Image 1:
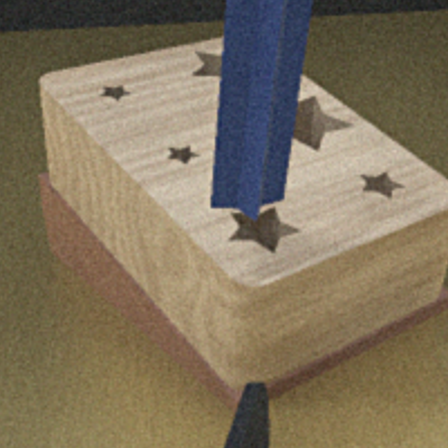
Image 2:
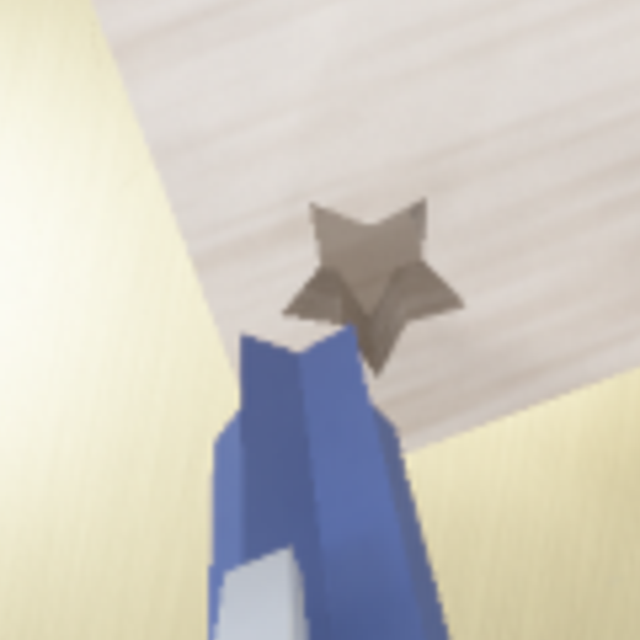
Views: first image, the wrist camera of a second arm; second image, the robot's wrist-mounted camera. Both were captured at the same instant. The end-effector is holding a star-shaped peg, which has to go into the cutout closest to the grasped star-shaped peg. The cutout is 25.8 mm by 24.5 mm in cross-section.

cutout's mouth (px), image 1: [261, 228]
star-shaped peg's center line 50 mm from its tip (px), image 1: [260, 46]
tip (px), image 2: [302, 404]
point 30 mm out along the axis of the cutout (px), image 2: [381, 336]
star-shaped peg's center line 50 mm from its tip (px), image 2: [319, 557]
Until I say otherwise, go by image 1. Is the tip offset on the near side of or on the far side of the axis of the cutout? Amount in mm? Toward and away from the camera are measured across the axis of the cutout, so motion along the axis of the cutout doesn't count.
near side, 13 mm
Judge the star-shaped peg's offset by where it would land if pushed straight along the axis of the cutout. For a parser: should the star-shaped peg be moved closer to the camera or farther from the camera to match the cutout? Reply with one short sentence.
It should be moved farther from the camera.
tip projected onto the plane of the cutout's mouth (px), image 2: [301, 359]
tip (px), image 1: [243, 196]
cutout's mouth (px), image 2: [372, 280]
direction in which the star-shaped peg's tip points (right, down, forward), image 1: [-0.18, 0.77, 0.61]
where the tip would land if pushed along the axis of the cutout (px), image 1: [240, 251]
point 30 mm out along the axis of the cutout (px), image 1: [268, 151]
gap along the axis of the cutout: 21 mm
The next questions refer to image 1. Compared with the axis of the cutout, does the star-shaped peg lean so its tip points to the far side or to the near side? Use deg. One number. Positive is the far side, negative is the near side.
0
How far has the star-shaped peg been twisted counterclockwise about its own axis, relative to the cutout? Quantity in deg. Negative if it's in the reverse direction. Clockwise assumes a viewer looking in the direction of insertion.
2
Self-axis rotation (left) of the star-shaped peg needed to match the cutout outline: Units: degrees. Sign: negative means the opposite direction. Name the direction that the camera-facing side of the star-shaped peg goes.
2
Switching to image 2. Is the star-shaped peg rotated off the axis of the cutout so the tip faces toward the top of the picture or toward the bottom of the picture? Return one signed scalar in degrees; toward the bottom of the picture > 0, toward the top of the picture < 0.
-1
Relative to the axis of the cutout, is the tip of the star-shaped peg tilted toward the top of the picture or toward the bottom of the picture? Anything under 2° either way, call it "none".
none
